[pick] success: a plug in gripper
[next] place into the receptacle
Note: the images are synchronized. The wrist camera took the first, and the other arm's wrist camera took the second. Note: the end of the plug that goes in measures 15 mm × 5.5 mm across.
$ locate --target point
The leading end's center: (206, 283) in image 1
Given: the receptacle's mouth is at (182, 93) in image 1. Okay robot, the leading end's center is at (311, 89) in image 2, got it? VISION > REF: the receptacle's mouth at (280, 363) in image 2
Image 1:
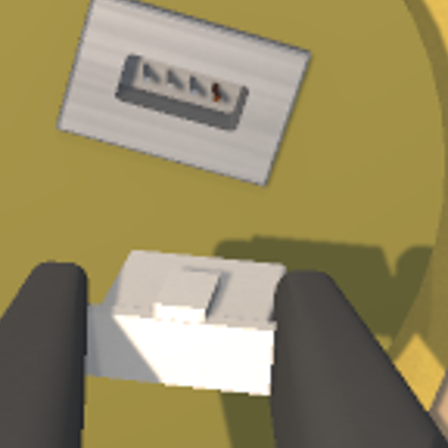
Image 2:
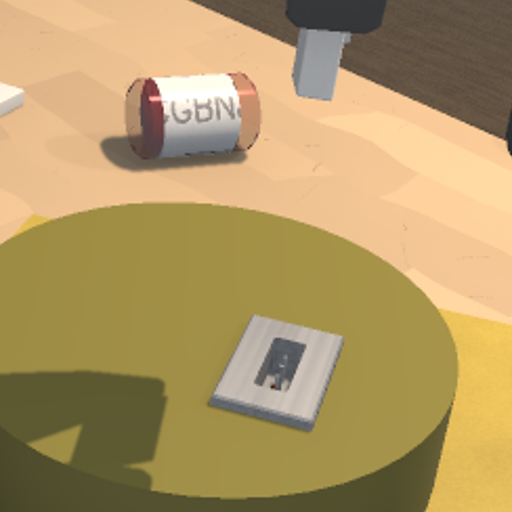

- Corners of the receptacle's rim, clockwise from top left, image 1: (127, 52), (250, 87), (235, 133), (113, 99)
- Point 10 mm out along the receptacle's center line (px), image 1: (183, 120)
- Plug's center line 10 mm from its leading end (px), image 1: (190, 321)
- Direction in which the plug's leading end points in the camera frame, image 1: [0.17, -0.45, 0.87]
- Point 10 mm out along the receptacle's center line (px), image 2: (287, 316)
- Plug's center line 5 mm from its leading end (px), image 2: (317, 57)
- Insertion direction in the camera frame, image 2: [-0.07, 0.88, 0.47]
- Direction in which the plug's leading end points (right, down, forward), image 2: [-0.14, 0.94, 0.30]
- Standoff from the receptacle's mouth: 52.7 mm
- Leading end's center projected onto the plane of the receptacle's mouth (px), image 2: (272, 367)
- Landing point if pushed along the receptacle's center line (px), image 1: (192, 105)
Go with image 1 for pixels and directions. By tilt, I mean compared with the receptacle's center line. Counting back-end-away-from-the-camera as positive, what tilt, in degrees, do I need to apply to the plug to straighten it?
5 degrees
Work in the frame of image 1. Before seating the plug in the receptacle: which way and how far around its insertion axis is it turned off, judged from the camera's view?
counterclockwise 14°
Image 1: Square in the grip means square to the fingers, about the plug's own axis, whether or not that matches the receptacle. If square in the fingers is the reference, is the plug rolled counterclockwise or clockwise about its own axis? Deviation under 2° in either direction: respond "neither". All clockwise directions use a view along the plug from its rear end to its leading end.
neither
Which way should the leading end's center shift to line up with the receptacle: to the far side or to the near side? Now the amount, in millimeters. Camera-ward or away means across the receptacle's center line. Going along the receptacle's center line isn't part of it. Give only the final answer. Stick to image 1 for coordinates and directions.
1.6 mm to the near side
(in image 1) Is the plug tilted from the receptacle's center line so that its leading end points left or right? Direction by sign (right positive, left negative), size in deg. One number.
10
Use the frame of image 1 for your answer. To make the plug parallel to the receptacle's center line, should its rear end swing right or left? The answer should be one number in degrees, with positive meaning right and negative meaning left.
10
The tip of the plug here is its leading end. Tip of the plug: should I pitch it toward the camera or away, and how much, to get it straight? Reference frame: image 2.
Away, 11°
